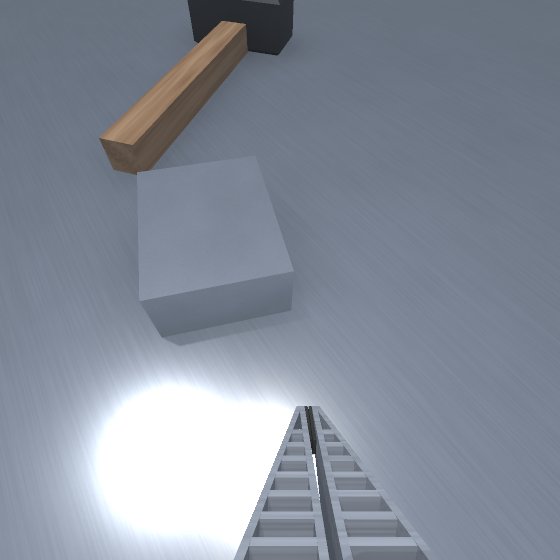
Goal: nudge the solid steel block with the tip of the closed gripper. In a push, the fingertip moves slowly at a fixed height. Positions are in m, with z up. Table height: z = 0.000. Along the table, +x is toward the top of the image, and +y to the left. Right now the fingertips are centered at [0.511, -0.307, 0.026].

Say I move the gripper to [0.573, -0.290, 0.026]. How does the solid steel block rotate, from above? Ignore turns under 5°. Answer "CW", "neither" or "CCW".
CCW
